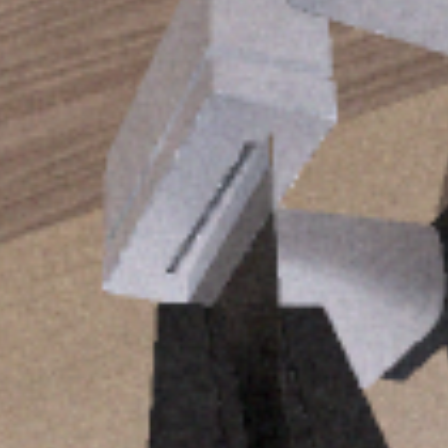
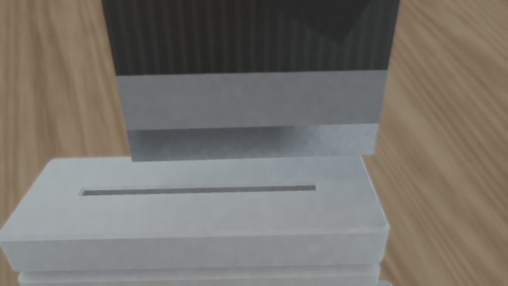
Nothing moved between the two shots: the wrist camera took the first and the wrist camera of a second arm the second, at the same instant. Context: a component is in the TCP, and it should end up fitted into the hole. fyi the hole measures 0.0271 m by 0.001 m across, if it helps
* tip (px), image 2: [253, 157]
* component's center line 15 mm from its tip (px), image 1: [228, 323]
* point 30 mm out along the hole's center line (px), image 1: [212, 443]

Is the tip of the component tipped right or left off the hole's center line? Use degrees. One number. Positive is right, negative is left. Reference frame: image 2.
-1
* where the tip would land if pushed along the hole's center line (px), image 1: [225, 182]
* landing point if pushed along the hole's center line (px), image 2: [254, 185]
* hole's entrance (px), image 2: [199, 188]
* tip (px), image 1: [226, 211]
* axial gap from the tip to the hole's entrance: 4.1 mm

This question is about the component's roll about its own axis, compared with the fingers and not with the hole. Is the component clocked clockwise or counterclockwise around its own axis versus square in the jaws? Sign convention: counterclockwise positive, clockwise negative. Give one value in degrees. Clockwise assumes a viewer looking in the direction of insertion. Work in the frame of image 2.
-14
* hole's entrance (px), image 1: [207, 215]
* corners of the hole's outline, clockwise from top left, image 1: [247, 144], [255, 146], [173, 275], [165, 273]
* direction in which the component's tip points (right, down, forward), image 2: [0.00, 0.85, 0.53]

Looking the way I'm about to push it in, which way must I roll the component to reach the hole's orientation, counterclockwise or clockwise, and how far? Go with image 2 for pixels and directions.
Clockwise, 2°.
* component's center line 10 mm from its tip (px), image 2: [253, 72]
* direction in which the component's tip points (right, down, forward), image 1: [0.06, -0.86, 0.50]

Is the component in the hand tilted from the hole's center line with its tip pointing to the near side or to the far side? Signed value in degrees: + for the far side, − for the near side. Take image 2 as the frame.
-1
